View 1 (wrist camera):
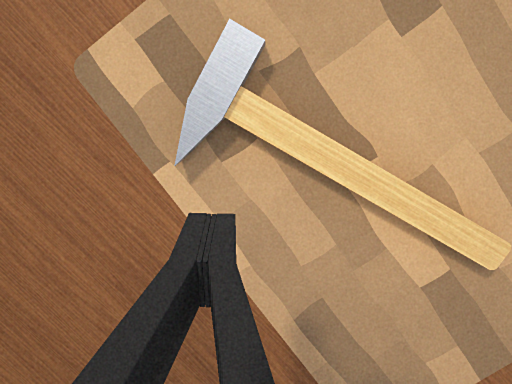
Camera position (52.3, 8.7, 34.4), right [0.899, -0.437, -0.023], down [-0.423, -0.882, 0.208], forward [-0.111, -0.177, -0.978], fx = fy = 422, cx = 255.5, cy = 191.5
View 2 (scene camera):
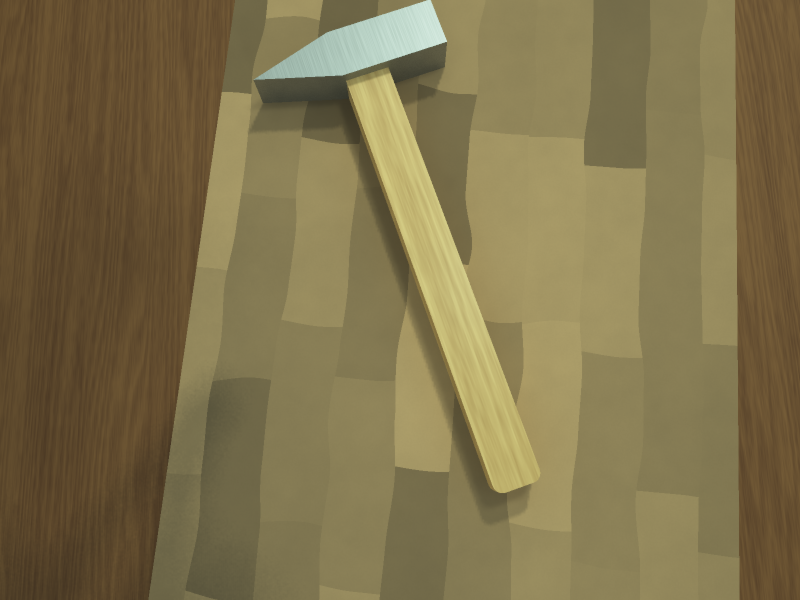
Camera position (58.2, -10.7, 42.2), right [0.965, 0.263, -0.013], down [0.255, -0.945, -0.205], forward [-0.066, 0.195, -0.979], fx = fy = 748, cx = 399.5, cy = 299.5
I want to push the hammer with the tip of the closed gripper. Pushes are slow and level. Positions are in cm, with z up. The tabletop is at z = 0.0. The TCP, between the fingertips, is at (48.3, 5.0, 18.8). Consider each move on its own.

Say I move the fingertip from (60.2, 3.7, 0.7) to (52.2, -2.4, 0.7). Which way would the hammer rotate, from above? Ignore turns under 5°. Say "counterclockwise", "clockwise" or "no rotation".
clockwise

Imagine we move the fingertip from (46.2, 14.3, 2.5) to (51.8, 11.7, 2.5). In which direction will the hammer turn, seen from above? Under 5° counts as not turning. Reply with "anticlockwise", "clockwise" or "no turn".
clockwise

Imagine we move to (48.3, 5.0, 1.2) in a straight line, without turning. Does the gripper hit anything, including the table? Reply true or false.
false

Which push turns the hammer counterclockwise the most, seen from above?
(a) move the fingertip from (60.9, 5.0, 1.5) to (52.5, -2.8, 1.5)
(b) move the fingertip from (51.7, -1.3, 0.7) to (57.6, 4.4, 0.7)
(b)

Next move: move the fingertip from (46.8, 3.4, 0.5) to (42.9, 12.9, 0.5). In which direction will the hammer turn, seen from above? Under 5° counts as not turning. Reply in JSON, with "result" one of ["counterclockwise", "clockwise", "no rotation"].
{"result": "clockwise"}

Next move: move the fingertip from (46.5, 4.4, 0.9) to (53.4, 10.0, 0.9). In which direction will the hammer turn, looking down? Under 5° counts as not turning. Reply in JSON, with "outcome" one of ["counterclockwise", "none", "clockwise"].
{"outcome": "counterclockwise"}

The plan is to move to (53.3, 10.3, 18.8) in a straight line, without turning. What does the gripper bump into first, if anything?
Nothing

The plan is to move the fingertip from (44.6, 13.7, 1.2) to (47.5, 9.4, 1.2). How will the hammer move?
It slides, and turns counterclockwise by about 25° (seen from above).

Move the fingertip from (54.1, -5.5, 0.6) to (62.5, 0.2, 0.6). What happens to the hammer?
It slides, and turns counterclockwise by about 25° (seen from above).

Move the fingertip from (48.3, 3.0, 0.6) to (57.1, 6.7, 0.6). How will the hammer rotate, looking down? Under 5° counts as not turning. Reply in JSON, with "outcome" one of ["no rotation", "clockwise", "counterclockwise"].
{"outcome": "counterclockwise"}

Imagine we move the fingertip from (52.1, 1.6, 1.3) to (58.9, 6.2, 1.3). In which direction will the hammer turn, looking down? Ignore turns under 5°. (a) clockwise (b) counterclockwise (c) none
b
